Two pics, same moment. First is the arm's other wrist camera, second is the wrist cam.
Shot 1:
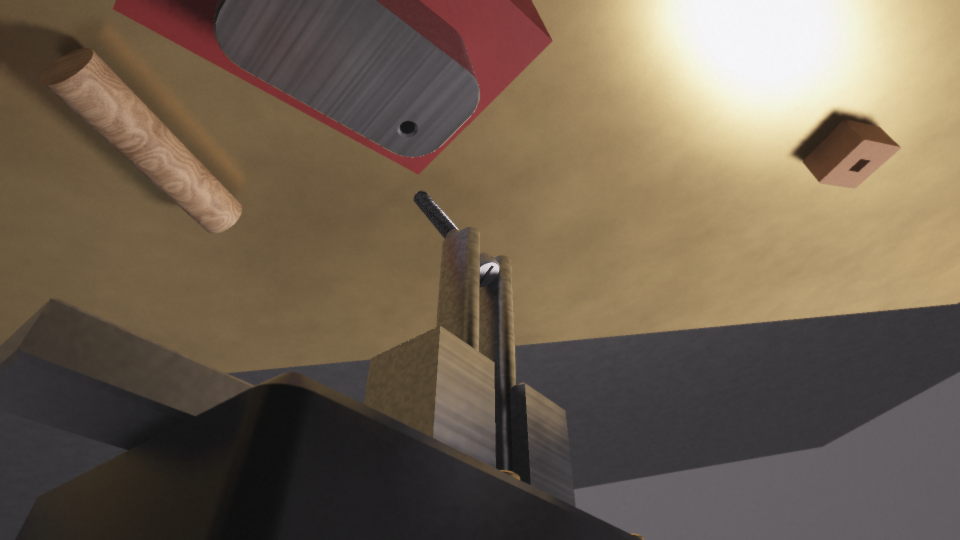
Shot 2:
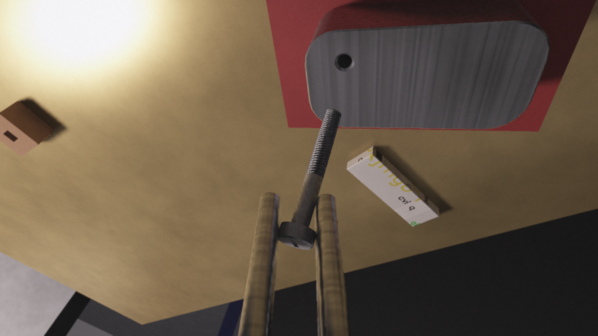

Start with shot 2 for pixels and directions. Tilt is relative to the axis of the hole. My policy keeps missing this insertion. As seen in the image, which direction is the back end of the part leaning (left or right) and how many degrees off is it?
Left, 4 degrees
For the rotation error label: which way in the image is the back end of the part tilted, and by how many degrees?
Left, 4°
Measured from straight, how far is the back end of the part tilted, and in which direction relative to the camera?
20°, away from the camera
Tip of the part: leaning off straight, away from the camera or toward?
Toward
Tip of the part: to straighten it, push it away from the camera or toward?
Away
